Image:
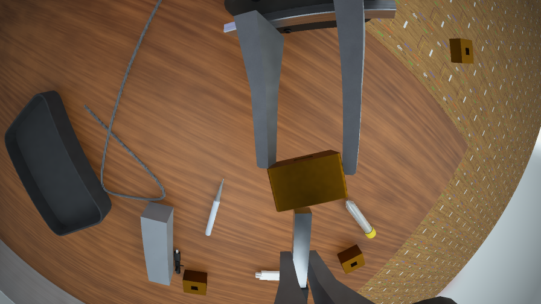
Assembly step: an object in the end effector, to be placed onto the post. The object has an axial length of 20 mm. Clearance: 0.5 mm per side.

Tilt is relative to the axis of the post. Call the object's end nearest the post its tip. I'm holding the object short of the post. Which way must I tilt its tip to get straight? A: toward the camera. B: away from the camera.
B
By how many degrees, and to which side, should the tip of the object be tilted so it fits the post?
14° to the left
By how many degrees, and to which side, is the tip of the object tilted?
14° to the right
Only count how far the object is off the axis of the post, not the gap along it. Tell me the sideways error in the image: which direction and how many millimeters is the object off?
Right, 4.2 mm
